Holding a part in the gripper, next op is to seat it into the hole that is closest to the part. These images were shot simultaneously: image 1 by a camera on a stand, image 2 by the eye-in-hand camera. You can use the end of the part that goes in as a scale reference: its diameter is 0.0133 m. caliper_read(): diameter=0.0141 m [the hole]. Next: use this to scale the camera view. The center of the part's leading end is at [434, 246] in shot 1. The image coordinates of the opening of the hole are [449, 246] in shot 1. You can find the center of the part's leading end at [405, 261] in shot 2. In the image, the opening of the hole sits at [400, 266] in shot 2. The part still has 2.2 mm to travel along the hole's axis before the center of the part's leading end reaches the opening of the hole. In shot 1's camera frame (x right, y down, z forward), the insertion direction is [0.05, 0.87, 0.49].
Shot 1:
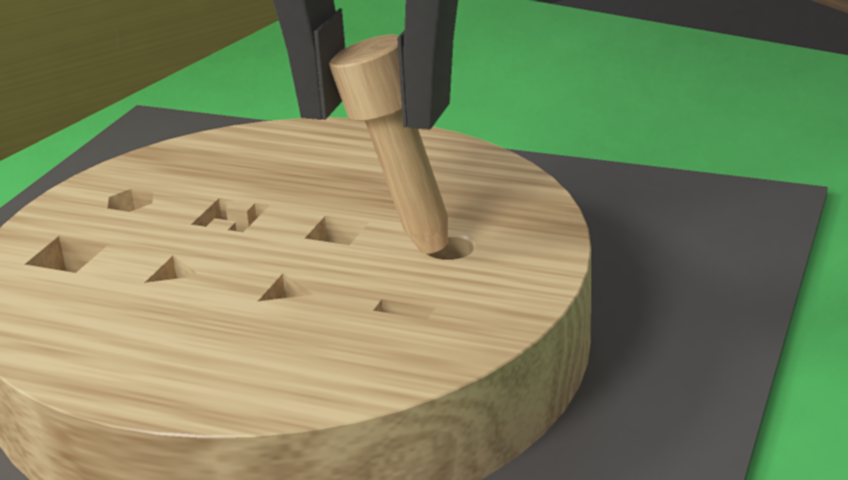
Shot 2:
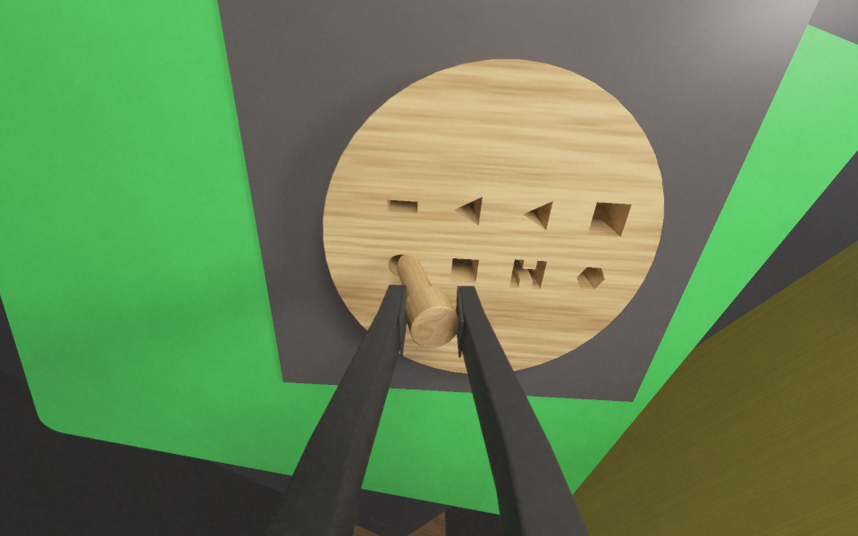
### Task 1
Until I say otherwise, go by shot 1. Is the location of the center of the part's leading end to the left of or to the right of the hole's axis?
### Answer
Left
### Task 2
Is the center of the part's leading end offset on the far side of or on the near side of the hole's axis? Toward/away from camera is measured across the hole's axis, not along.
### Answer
Near side
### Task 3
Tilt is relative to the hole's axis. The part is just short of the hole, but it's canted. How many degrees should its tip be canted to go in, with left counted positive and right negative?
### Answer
+14.7°
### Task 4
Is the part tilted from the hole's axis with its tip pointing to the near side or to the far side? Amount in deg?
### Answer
Near side, 5.4°
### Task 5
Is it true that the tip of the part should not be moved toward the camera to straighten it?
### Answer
Yes
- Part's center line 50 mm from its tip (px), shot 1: [378, 88]
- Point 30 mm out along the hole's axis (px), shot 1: [444, 153]
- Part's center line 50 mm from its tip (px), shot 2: [429, 312]
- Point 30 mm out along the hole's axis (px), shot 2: [395, 295]
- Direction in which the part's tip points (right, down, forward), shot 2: [-0.25, -0.46, 0.85]
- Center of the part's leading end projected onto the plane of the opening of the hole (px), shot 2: [406, 259]
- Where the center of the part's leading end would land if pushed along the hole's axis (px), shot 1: [434, 252]
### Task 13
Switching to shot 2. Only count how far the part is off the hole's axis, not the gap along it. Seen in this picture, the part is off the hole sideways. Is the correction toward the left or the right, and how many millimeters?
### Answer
Toward the left, 2.4 mm
